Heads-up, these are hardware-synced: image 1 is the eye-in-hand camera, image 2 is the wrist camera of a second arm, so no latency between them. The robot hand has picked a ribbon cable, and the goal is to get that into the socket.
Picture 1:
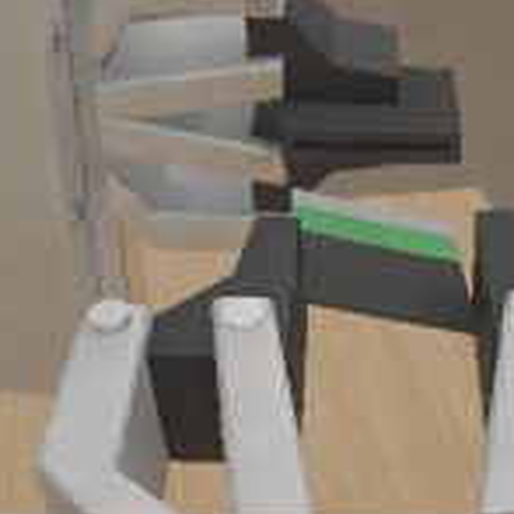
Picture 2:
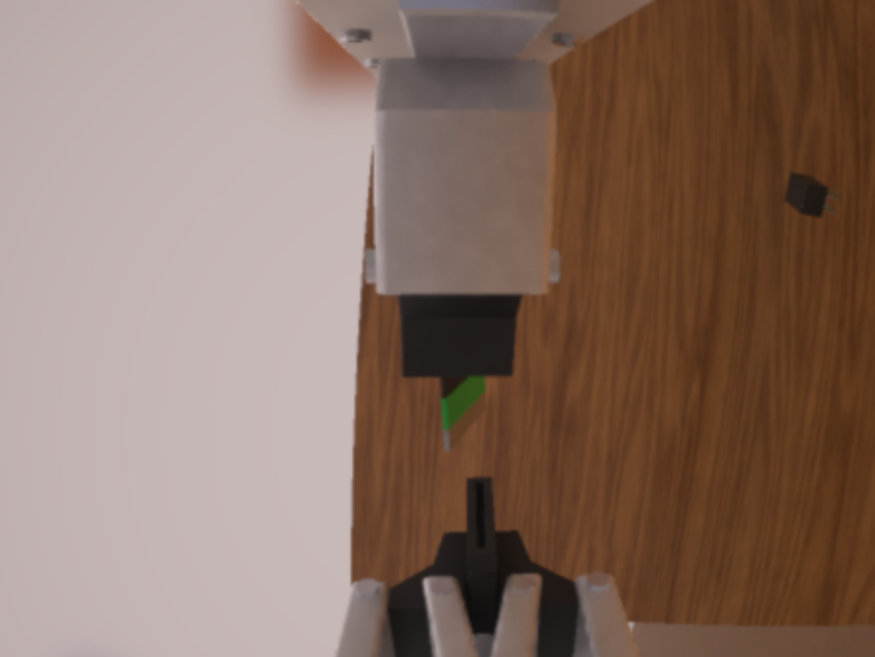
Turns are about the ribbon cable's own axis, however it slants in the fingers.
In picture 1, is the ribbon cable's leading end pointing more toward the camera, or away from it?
away
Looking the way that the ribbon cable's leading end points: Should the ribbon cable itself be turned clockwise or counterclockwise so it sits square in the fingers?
counterclockwise
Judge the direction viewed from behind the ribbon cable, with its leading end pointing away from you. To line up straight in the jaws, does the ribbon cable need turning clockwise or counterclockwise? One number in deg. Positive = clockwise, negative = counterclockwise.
-20.1
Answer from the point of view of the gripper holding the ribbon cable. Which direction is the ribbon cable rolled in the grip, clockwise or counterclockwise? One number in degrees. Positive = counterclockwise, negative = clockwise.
-20.1
